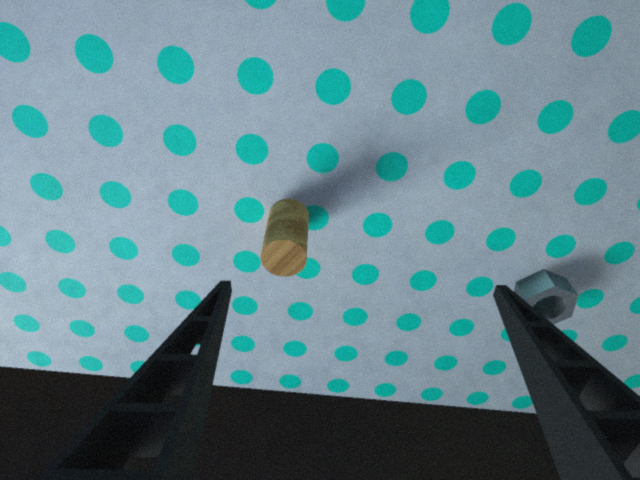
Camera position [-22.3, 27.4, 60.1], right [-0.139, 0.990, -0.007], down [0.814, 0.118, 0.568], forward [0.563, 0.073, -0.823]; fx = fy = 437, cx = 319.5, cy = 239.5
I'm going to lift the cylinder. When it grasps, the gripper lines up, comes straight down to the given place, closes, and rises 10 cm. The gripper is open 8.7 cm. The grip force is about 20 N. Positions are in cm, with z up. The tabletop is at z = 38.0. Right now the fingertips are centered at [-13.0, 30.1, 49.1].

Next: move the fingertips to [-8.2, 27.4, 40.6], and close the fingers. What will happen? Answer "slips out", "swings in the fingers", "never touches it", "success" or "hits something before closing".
success

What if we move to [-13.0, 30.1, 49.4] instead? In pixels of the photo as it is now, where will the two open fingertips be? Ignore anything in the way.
[230, 291] and [497, 295]

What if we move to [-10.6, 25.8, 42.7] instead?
[164, 227] and [347, 230]

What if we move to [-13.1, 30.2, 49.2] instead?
[236, 287] and [500, 292]
